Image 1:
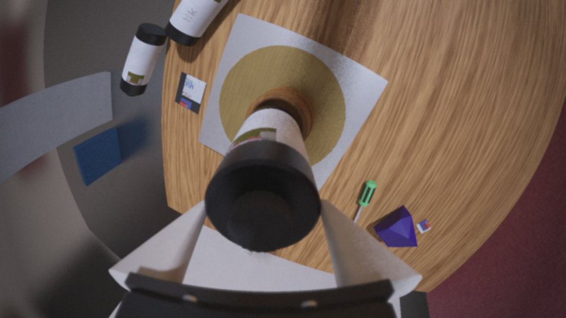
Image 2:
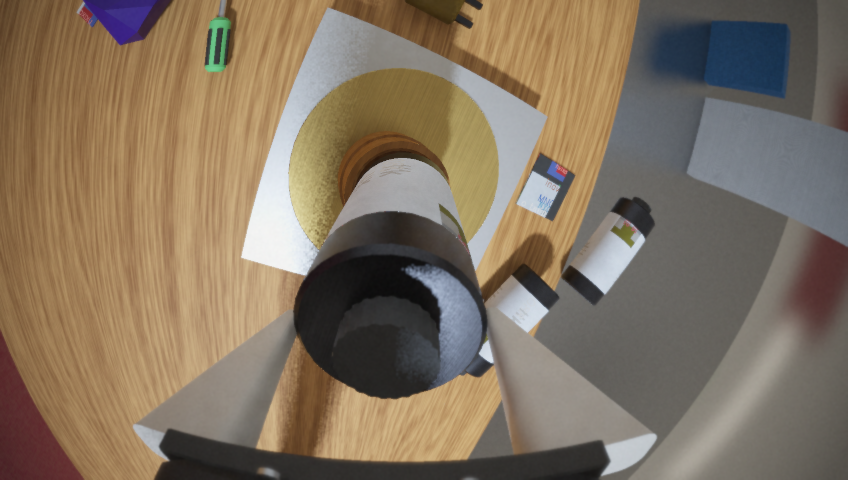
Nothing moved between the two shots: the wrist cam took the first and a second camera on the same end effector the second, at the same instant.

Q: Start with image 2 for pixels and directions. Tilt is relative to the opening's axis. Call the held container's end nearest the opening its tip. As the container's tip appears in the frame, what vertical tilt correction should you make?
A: Tip tilted down
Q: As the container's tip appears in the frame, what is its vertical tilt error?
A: Tip tilted up
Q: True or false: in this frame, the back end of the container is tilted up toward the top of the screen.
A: False
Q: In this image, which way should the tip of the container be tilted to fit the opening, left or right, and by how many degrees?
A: Left, 15 degrees
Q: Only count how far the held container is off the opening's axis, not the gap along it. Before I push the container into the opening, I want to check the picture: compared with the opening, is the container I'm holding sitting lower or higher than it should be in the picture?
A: higher
